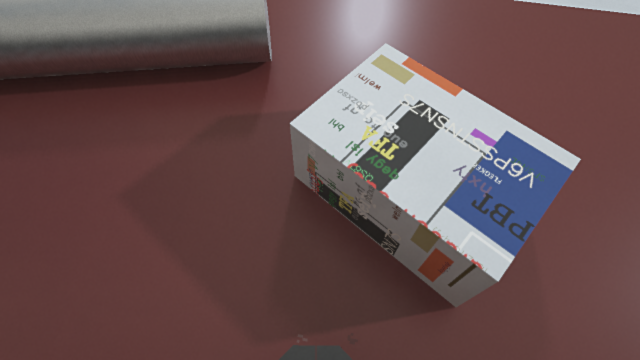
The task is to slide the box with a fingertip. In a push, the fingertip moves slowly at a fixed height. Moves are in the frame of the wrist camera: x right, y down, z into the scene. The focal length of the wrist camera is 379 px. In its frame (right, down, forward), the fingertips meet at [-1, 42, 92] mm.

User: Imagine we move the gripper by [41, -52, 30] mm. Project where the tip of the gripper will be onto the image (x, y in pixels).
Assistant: [443, 148]

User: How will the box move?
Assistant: It slides, and turns counterclockwise by about 30° (seen from above).
